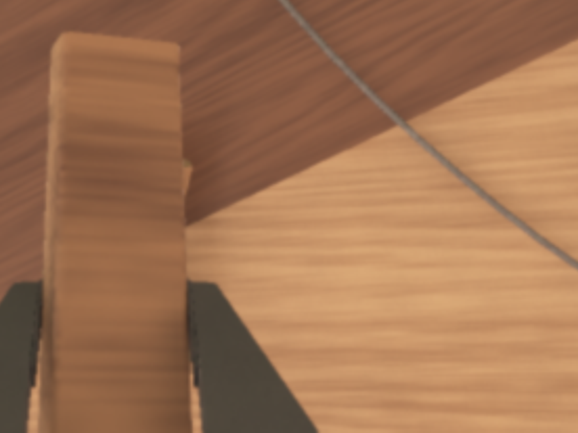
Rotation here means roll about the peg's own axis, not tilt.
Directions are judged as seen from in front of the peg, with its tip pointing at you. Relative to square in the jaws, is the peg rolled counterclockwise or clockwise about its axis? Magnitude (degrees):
16 degrees counterclockwise
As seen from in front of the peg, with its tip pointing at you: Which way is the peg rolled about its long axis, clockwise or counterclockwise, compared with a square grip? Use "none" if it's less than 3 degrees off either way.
counterclockwise
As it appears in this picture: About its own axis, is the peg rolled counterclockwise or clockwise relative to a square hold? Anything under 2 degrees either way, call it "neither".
clockwise
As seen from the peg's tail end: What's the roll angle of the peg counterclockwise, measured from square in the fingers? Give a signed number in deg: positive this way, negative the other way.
-16
